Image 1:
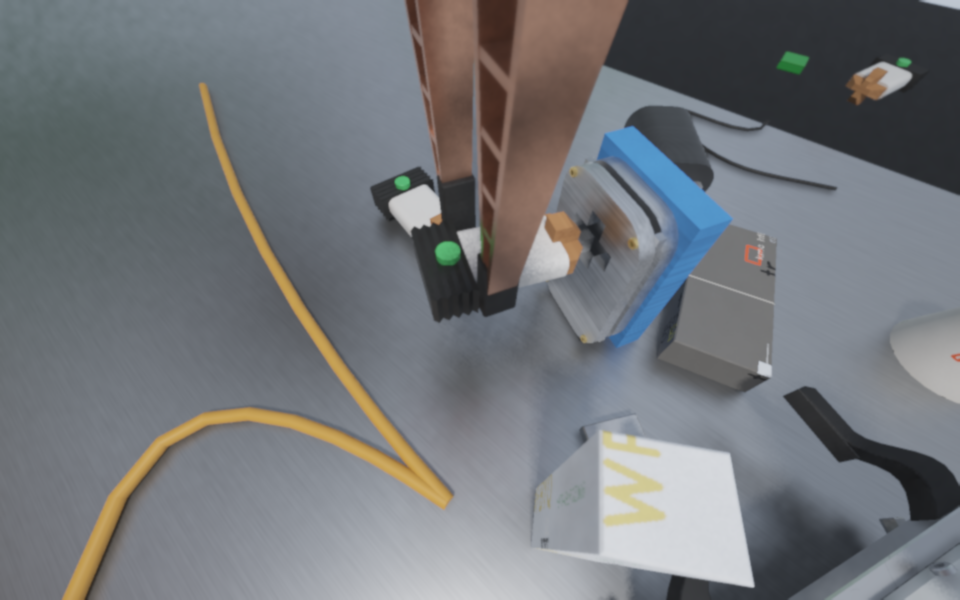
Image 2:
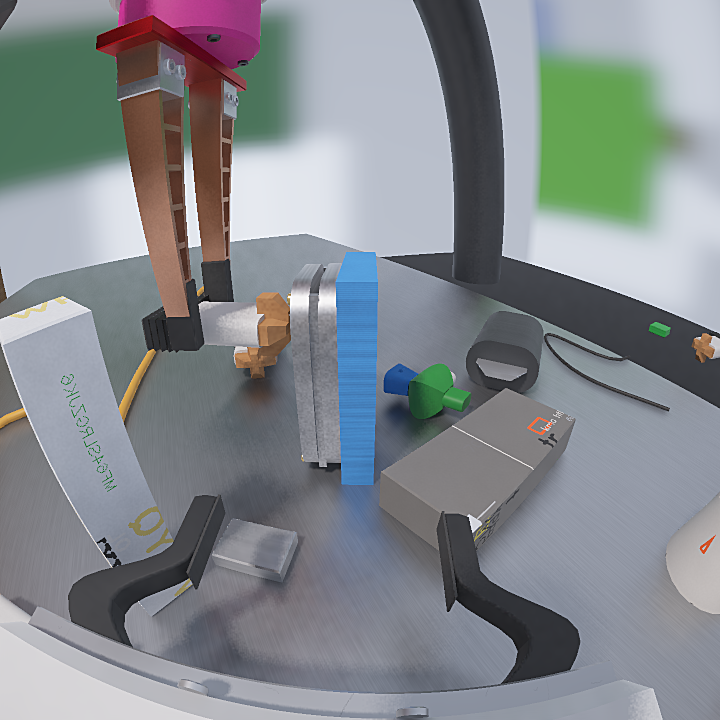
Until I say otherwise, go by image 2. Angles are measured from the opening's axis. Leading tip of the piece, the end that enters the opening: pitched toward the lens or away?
Toward the lens
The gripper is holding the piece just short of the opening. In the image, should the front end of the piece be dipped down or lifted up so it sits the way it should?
up
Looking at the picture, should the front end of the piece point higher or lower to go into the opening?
higher
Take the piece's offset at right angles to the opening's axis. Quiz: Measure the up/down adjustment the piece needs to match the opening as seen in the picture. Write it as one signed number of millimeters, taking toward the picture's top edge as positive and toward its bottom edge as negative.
-1.8 mm
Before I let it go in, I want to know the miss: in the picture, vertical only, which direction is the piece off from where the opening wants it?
Up
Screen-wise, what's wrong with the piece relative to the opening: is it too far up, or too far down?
It's too far up on the screen.
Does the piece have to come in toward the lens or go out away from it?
in
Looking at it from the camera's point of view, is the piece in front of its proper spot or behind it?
behind
